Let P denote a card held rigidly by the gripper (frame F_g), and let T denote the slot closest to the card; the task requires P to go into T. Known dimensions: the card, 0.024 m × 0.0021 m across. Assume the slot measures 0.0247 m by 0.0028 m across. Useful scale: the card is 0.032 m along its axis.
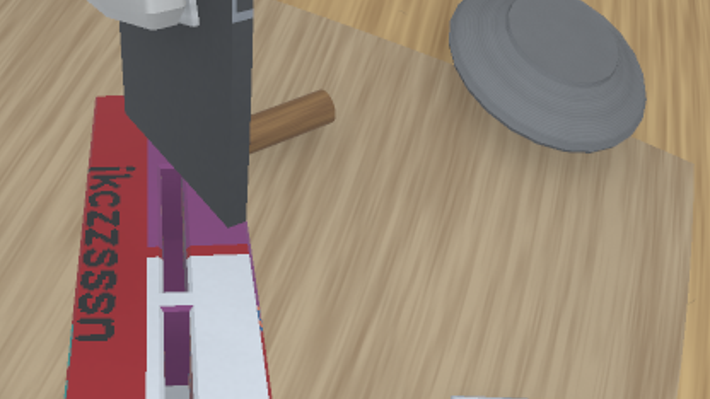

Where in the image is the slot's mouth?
(173, 221)

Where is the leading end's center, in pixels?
(180, 164)

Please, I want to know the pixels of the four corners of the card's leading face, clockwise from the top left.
(125, 114), (140, 110), (246, 223), (227, 229)

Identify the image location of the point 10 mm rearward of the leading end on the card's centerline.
(178, 85)

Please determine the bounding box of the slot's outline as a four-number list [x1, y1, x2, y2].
[160, 165, 188, 290]

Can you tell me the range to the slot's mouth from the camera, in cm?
10.3 cm

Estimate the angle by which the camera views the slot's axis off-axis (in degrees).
52

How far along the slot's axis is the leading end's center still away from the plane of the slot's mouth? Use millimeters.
12 mm

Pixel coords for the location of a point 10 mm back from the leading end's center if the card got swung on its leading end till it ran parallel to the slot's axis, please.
(178, 83)

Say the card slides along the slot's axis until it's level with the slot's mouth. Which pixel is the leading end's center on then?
(181, 249)

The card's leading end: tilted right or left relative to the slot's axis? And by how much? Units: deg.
0 degrees

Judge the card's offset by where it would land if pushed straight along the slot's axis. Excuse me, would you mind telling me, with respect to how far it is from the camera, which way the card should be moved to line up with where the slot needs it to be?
Farther from the camera

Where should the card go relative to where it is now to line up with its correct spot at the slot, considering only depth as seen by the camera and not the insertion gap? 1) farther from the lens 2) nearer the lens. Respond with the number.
1

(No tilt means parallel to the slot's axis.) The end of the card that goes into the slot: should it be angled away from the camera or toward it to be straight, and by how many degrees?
Toward the camera, 2°

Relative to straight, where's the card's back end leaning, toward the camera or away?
It's leaning toward the camera.

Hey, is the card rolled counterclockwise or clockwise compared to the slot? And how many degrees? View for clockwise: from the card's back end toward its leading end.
26 degrees counterclockwise

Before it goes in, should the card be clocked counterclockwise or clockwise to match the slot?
clockwise
